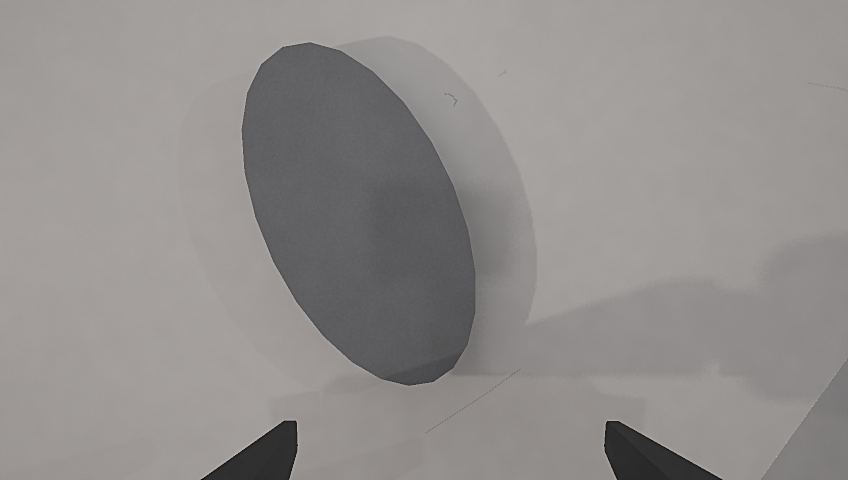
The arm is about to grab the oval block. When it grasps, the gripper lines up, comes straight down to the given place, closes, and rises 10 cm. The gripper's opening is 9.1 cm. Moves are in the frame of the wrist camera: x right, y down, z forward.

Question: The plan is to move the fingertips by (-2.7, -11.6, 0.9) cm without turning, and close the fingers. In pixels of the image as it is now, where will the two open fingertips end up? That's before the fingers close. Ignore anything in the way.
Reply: (218, 53) and (509, 55)

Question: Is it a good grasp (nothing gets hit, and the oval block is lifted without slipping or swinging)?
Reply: No.
